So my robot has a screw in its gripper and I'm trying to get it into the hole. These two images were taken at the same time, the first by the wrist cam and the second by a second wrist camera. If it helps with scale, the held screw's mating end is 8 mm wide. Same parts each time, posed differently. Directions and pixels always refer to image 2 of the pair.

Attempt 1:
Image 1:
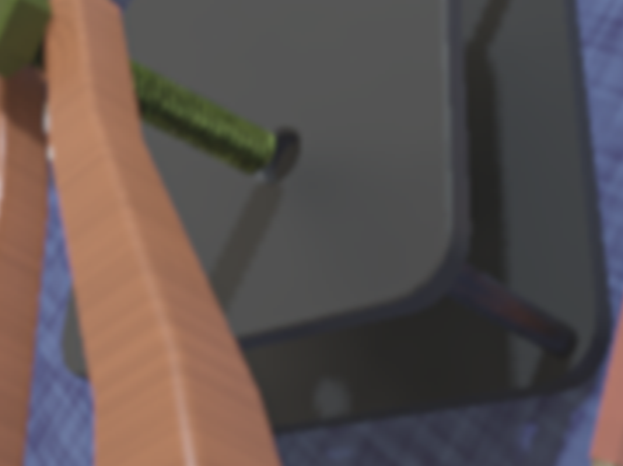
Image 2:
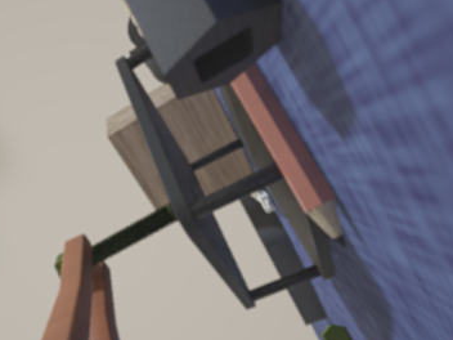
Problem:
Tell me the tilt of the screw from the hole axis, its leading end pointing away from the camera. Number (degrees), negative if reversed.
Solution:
-2.0
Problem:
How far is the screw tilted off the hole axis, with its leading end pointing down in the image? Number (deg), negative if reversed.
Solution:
-2.7
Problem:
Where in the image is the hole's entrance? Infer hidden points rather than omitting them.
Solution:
(184, 201)

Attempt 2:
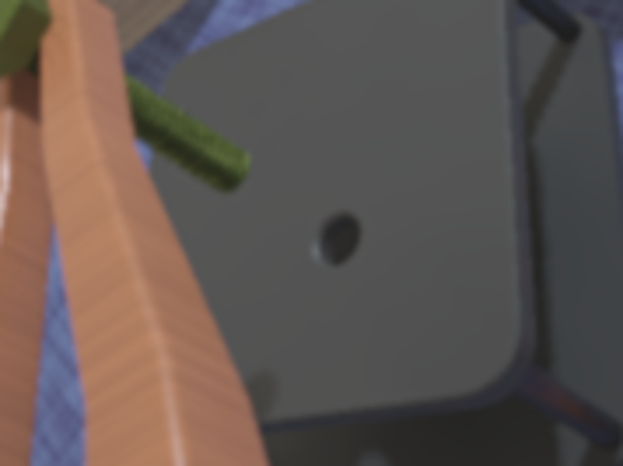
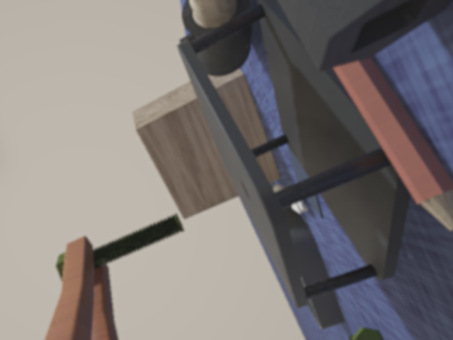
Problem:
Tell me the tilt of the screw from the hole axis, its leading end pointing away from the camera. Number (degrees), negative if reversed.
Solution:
0.0
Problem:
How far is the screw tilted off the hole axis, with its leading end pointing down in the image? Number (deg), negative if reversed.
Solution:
0.0
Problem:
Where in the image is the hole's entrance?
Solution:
(246, 193)

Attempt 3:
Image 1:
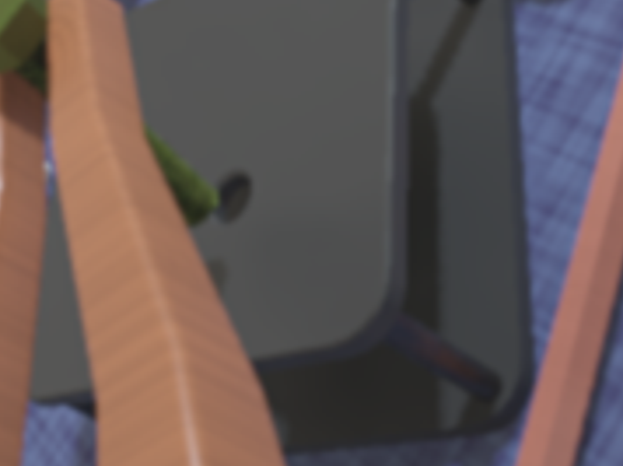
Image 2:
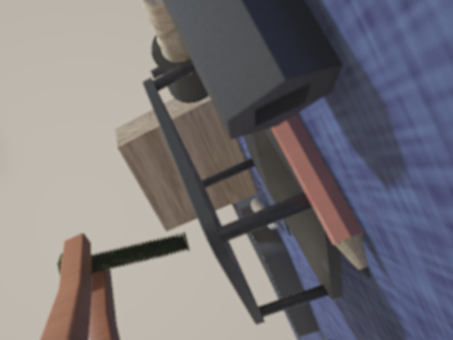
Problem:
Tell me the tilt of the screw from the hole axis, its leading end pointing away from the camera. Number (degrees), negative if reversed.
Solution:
2.3
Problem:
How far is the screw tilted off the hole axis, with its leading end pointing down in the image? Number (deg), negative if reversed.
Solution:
9.2
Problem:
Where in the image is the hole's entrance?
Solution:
(205, 220)

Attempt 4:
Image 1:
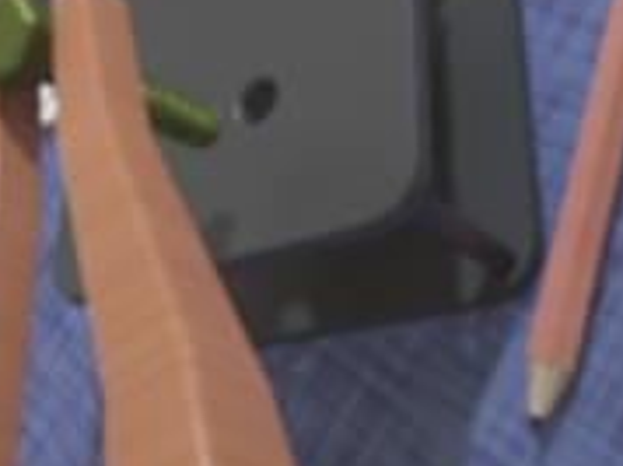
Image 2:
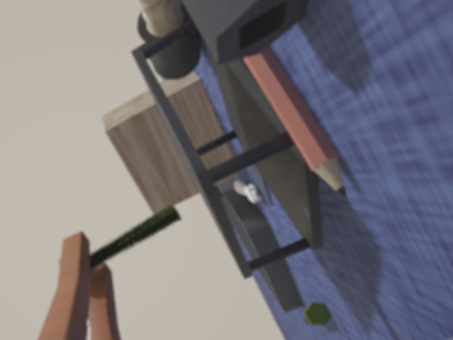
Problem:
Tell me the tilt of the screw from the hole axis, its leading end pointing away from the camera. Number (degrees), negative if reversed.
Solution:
14.0
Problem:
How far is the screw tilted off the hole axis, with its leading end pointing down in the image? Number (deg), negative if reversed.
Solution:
-4.6
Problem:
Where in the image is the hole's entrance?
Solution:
(193, 177)

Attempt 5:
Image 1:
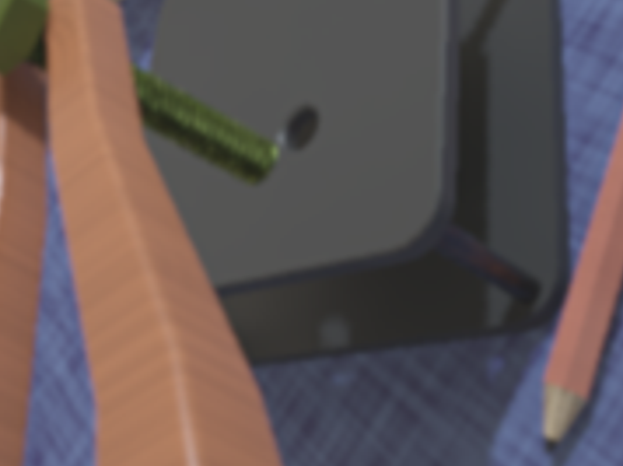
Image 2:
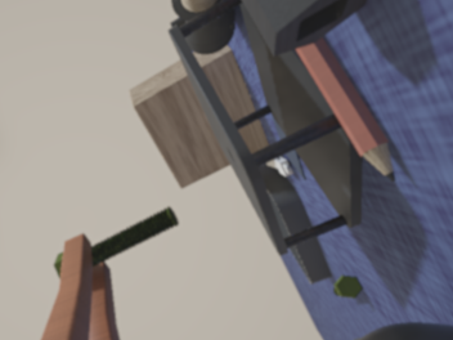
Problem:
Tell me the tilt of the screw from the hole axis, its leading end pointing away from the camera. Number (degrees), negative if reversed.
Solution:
-6.1
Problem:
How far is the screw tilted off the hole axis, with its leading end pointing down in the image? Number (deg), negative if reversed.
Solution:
-1.8
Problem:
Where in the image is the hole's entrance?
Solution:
(232, 157)
